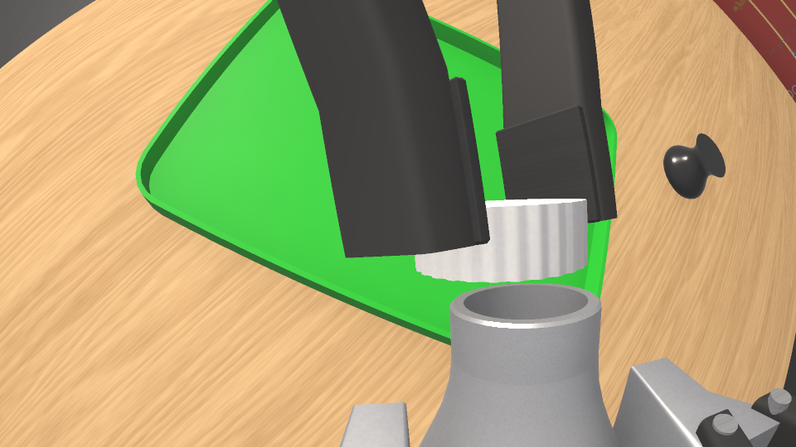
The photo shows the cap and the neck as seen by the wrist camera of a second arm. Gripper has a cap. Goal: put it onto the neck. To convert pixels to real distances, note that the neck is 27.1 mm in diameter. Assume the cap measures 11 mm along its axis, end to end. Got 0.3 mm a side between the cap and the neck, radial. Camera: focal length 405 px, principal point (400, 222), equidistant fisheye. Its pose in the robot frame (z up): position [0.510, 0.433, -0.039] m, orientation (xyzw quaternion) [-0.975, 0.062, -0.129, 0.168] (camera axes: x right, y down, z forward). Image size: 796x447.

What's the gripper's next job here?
Shift the cap 4 mm right and 4 mm towards the camera. Then slide it straight on.
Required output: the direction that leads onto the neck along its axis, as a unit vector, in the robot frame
[0.00, -0.92, -0.39]
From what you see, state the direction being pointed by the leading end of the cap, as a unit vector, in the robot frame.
[0.00, -0.92, -0.39]
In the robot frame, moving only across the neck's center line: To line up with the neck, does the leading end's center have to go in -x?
no
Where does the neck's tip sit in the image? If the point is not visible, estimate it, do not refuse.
(525, 299)
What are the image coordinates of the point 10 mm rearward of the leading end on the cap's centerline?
(499, 208)
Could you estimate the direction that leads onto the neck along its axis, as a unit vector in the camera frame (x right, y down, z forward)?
[0.06, 1.00, 0.07]
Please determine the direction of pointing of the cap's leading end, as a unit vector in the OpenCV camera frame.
[0.06, 1.00, 0.07]
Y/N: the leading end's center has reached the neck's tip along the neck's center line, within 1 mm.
no
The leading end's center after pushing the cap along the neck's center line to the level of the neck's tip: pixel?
(502, 294)
